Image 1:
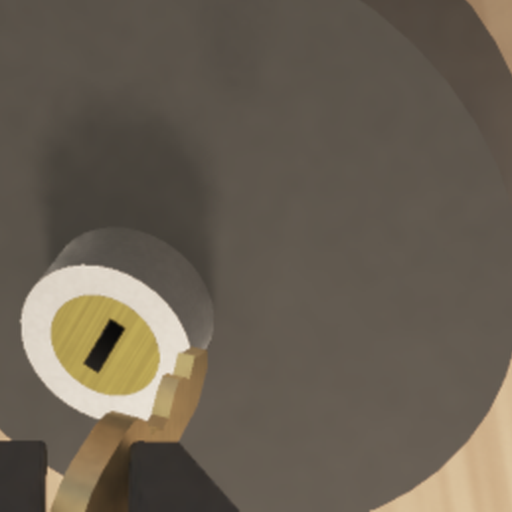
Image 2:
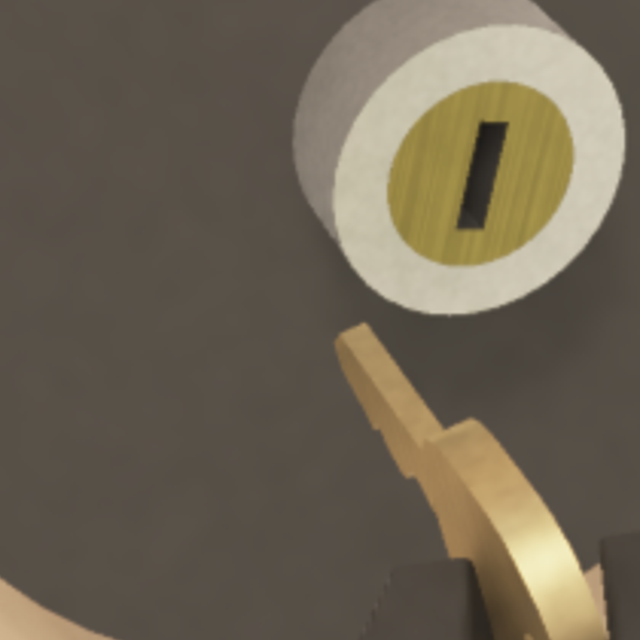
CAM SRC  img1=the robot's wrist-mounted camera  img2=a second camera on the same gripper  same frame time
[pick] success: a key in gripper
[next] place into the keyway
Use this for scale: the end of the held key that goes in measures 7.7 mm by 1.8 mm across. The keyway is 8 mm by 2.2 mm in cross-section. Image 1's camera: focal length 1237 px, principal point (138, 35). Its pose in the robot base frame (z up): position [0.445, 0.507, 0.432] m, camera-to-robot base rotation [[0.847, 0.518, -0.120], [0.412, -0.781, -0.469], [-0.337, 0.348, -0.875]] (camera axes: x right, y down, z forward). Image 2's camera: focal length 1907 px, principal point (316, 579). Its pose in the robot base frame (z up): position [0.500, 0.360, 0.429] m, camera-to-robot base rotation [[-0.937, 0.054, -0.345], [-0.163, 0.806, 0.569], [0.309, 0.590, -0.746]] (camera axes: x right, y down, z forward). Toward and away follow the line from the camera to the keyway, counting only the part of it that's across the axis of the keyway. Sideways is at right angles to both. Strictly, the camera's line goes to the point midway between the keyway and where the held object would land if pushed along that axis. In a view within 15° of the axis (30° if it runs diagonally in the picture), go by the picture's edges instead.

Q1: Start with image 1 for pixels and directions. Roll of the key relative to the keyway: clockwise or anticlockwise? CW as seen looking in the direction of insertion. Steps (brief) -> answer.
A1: Across its leading end, its midline runs from (191, 355) to (207, 359)
Matched to the keyway, that would run from (192, 352) to (206, 362)
So it's rolled about 26° anticlockwise
Final answer: anticlockwise

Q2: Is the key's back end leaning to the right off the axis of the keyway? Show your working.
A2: Leading end at (199, 357)
20 mm back along its center line: (131, 477)
If it were straight, that would be at (136, 480)
The difference has a component of 6.7 px to the left
At about 10.88 px/mm, that's 6.7 / 10.88 = 0.6 mm
Its back end leans asin(0.6 / 20) = 2° that way, so its leading end points to the right
Final answer: no

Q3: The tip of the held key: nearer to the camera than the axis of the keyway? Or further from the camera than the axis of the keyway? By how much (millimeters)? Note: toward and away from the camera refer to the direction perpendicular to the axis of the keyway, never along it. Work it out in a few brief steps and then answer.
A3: Image 1: leading end at (199, 357), keyway at (104, 345)
Image 2: leading end at (350, 351), keyway at (481, 176)
Let g be the gap along the axis, d the offset away from image 1's camera, and s the offset to the right in image 1
s ≈ 9.7 mm
In image 1 it looks -4.6 mm out along the axis: 0.66 g + 0.75 d - 0.04 s = -4.6
In image 2 it looks 2.8 mm out along the axis: 0.57 g - 0.56 d - 0.6 s = 2.8
Solving: g = 5.2 mm, d = -10.1 mm
Final answer: 10.1 mm nearer
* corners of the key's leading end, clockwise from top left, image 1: (191, 346), (207, 350), (207, 368), (191, 364)
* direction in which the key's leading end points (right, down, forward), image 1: [0.36, -0.33, 0.87]
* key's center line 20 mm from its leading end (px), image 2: (468, 518)
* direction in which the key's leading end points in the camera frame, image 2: [-0.34, -0.59, 0.74]
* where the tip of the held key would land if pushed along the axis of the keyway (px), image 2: (326, 313)
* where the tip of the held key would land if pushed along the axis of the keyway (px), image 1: (213, 330)
